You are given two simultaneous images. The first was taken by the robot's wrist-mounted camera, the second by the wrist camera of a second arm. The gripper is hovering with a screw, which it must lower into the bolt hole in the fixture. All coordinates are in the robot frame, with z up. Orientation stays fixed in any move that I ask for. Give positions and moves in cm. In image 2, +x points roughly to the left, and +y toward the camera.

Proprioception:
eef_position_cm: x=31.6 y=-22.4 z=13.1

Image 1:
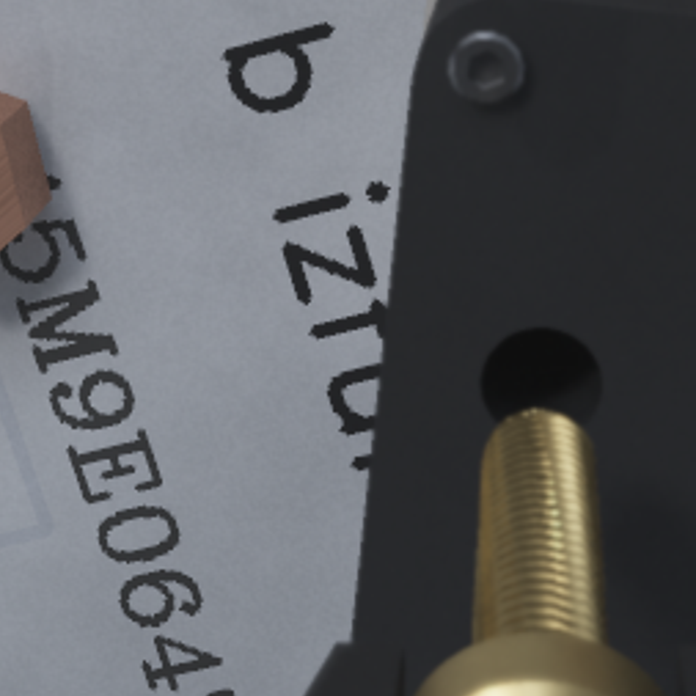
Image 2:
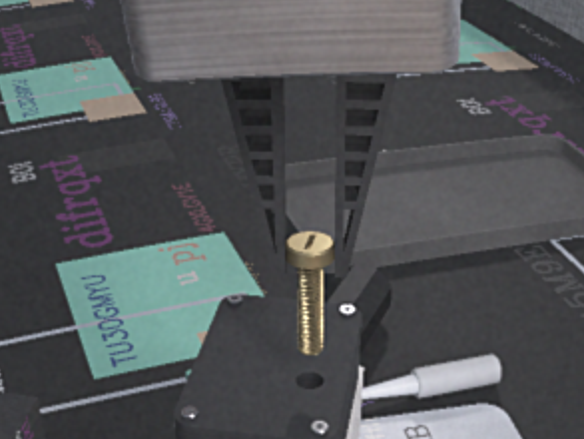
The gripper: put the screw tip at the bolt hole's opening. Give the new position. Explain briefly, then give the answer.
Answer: Now at x=31.6 y=-22.4 z=13.1
Move by x=0.0 y=0.0 z=-1.3
x: 31.6 + 0.0 = 31.6
y: -22.4 + 0.0 = -22.4
z: 13.1 - 1.3 = 11.8
Final answer: x=31.6 y=-22.4 z=11.8

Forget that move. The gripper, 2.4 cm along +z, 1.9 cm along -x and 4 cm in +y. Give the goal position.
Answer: x=29.7 y=-18.4 z=15.5
